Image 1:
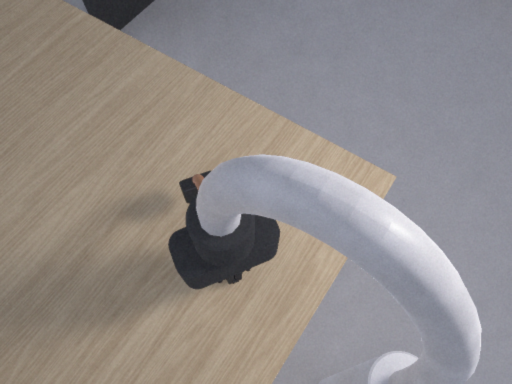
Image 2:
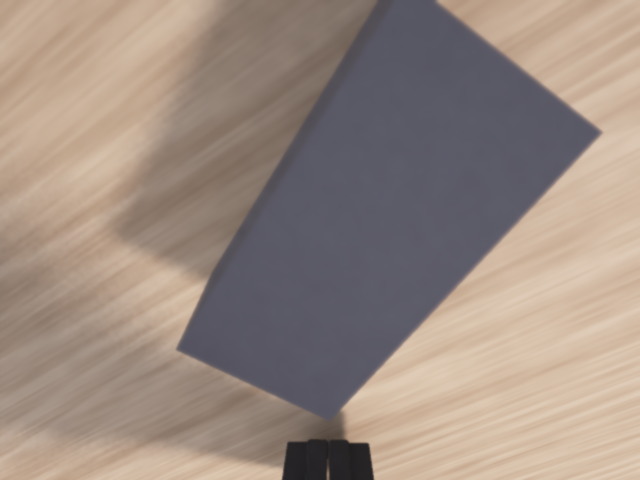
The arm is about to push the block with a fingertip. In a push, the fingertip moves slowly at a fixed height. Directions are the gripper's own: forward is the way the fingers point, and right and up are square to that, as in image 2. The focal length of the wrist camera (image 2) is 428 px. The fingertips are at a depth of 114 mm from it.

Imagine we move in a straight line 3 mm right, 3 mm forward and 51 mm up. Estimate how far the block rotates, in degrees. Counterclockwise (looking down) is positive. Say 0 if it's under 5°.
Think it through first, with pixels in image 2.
The push goes from (328, 469) to (340, 316).
In image 2, it goes mostly up.
The center of mass is at (354, 221). Projected to the push's height, it's at (353, 209).
The push's line passes through the center of mass.
Pushing up, through the center of mass, slides it with almost no turn.
Answer: 0
